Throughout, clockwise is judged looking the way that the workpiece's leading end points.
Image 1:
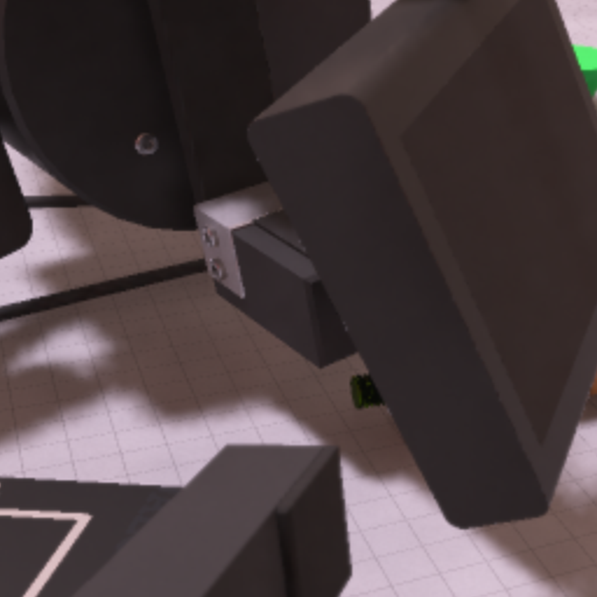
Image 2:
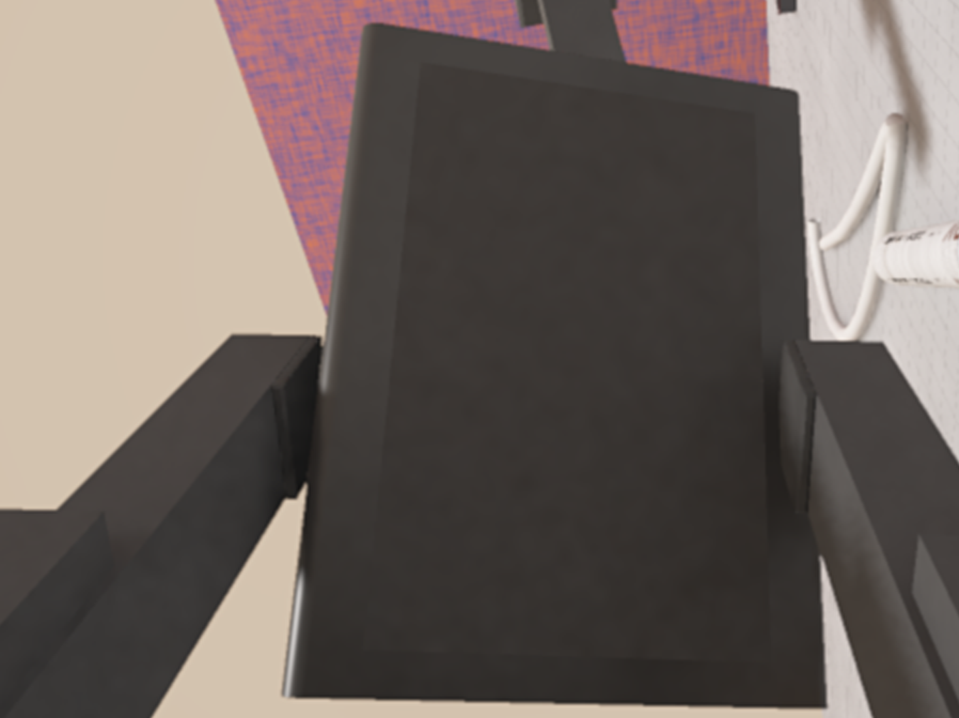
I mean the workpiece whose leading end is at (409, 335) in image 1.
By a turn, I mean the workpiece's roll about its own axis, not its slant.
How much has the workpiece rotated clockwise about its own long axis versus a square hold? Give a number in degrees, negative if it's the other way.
18
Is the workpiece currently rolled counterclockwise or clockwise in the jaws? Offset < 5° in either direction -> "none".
Clockwise
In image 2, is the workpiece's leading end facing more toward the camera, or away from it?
Away
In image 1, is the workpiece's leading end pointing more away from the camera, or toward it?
Toward
